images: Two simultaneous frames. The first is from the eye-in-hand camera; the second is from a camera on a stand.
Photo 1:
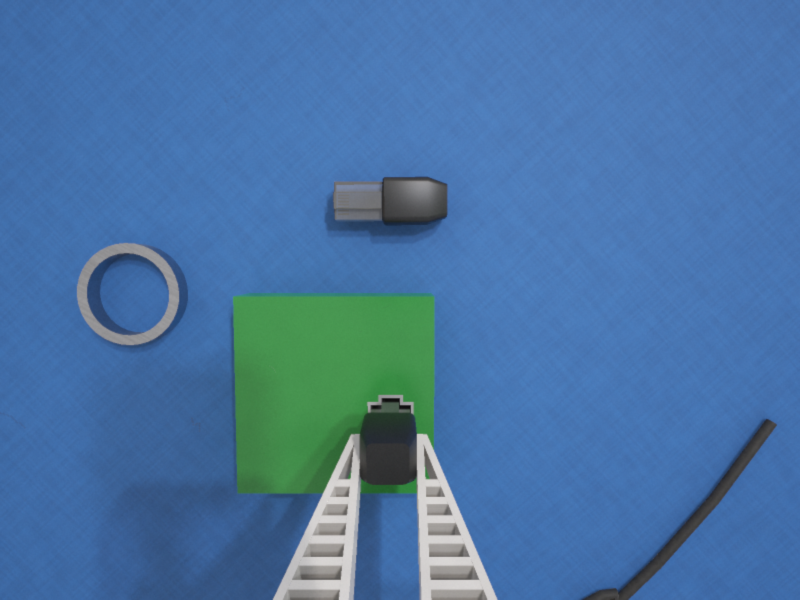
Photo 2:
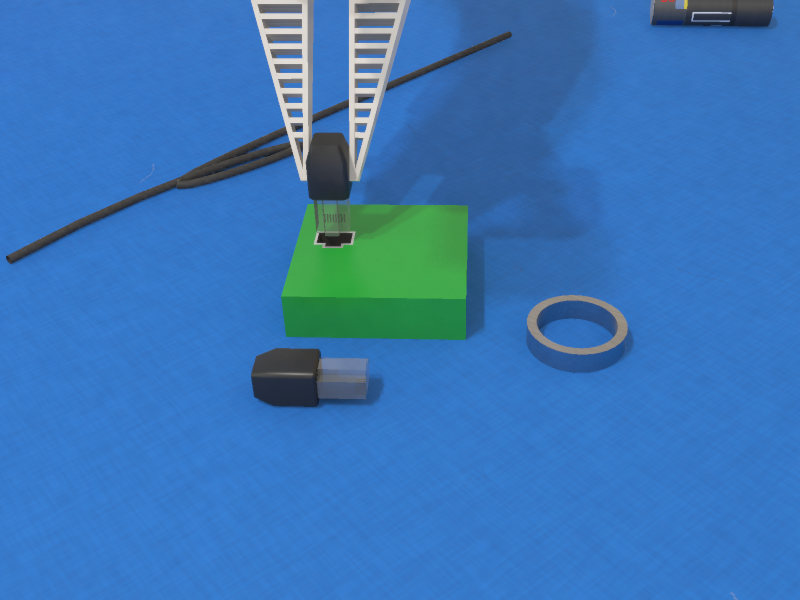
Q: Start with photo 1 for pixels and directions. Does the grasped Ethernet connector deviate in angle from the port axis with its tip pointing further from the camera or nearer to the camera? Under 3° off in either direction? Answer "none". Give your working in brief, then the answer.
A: If it were straight, the grasped Ethernet connector would be seen about 17° from end-on
It's seen about 17° from end-on
Its rear end leans 17 - 17 = 0°
So: none

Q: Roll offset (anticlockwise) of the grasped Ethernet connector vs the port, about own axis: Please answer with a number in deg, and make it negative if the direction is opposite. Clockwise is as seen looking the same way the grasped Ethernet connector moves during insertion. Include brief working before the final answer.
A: Across its tip, its midline runs from (370, 420) to (409, 420)
Matched to the port, that would run from (370, 420) to (409, 420)
So it's rolled about 0°
So: 0
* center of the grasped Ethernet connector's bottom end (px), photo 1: (390, 420)
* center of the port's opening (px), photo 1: (390, 416)
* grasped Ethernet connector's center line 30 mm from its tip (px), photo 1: (388, 456)
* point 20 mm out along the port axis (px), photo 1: (389, 437)
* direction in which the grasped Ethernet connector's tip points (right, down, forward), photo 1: [0.00, -0.07, 1.00]
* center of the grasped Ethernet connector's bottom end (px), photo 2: (334, 228)
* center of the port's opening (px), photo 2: (334, 238)
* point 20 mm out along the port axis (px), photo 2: (330, 188)
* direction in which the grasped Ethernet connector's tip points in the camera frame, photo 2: [0.03, 0.82, 0.58]
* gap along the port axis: 4.0 mm
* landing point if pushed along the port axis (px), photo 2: (334, 238)
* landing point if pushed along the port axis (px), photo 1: (390, 416)

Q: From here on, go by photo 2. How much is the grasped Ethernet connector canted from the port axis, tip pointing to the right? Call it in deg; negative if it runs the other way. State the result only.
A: 0
